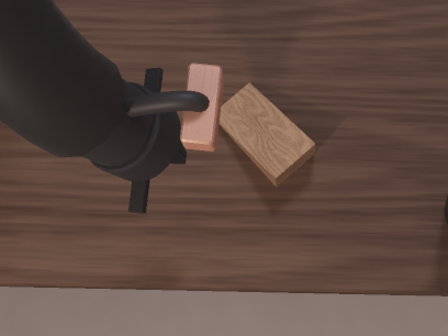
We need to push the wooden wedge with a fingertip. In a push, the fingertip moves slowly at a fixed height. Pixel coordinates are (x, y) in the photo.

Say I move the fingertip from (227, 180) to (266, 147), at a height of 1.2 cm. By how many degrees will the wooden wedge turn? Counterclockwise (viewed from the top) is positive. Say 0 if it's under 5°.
0
